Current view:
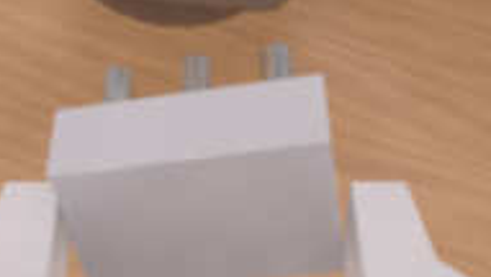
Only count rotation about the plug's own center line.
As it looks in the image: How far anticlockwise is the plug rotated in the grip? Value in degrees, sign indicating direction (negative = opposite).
10
